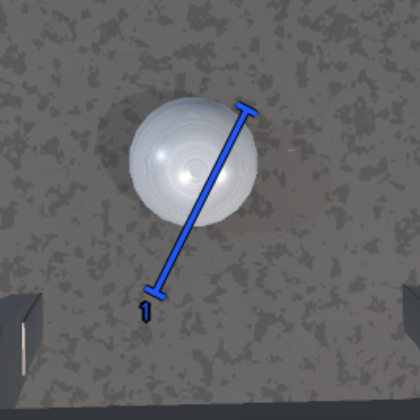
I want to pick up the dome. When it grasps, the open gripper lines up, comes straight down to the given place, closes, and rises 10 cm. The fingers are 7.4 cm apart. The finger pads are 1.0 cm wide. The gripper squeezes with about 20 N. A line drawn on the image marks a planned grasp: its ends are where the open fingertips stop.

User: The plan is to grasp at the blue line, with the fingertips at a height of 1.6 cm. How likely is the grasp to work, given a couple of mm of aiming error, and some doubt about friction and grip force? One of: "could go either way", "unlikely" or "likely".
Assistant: unlikely
